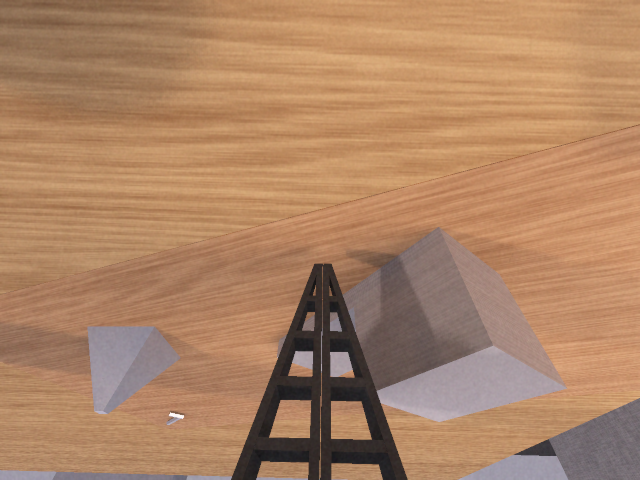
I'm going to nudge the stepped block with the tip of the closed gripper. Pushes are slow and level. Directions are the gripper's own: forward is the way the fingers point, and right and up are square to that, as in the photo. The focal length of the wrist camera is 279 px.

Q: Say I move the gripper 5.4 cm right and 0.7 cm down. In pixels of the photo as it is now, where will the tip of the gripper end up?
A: [445, 279]

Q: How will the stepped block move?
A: It slides, and turns clockwise by about 25° (seen from above).

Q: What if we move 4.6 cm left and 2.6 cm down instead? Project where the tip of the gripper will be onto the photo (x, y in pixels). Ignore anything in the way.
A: [227, 301]

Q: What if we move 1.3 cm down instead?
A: [322, 285]
